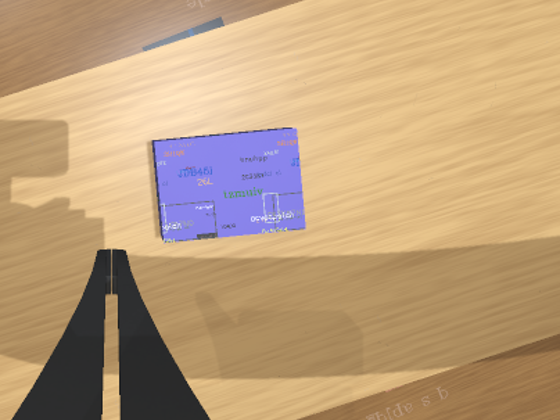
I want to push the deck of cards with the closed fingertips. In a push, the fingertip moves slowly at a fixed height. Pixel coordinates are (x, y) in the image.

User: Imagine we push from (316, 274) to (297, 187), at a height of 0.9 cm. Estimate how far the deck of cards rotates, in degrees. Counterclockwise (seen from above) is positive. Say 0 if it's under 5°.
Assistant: 19
